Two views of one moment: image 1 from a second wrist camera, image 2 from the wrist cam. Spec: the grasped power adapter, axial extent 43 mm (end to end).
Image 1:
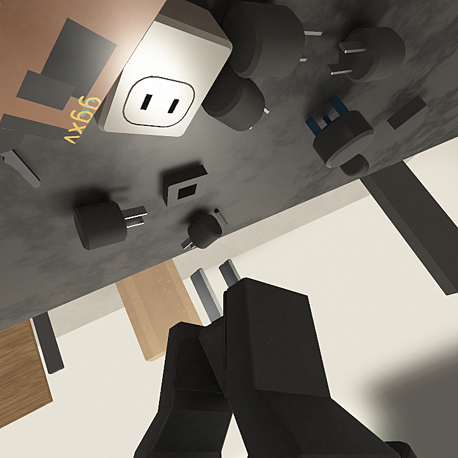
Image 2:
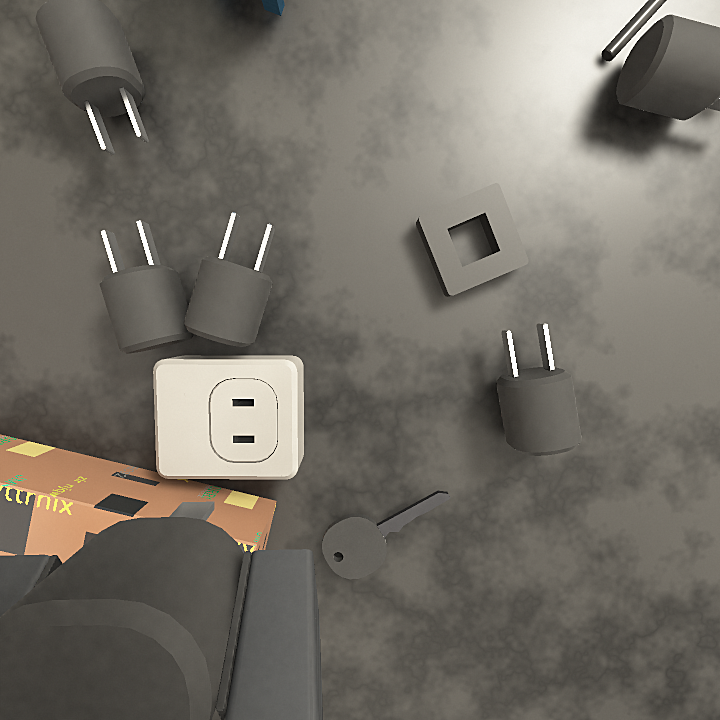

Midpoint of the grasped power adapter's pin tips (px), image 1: (210, 267)
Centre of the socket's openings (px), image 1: (160, 104)
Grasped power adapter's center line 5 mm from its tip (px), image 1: (217, 280)
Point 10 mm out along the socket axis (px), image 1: (170, 122)
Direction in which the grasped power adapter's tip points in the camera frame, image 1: [-0.45, -0.85, 0.28]
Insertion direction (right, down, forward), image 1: [-0.46, -0.84, 0.30]
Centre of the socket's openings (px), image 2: (243, 421)
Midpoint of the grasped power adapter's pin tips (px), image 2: (200, 535)
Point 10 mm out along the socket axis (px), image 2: (235, 427)
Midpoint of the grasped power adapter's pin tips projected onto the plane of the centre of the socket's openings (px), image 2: (267, 444)
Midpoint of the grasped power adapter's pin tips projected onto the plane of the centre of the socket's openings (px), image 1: (135, 117)
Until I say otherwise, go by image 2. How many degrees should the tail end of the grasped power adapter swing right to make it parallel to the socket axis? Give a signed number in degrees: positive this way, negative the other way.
-1.4
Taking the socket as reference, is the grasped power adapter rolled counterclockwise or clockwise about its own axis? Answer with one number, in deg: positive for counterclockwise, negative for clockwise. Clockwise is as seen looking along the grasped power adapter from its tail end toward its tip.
0.9
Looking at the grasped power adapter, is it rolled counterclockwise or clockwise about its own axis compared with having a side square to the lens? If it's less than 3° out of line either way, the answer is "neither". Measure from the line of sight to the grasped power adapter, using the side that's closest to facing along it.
Counterclockwise
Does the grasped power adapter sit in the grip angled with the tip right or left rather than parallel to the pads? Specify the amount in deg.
0.0°
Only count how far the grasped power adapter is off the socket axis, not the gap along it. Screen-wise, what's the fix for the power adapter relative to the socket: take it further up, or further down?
Take it further up on the screen.
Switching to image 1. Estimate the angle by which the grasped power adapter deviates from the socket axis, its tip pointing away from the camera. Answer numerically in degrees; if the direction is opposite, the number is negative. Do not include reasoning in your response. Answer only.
-1.2
